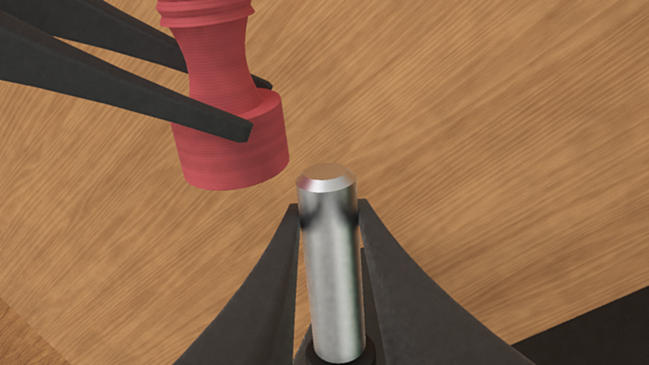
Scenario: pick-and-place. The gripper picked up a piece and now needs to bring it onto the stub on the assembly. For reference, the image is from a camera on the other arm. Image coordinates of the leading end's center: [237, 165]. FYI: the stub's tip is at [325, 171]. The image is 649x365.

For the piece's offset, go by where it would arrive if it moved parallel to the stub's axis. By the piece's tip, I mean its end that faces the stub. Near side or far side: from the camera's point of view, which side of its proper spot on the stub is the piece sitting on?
Far side
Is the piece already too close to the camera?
No
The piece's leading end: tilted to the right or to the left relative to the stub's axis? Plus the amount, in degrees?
1° right
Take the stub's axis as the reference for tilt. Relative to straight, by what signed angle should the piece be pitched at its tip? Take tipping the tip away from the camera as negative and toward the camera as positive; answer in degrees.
+3°
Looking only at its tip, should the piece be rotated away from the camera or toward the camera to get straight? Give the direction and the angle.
Toward the camera, 3°
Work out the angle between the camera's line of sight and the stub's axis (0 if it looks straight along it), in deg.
67
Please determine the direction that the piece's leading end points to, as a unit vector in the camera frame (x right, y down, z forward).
[0.10, 0.88, 0.46]
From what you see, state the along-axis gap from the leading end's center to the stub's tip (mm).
2.1
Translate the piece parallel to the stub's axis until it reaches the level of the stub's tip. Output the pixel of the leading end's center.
[238, 173]
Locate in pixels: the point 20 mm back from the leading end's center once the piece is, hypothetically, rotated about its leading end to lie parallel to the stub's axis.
[223, 82]
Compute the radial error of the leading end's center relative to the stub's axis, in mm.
20.8
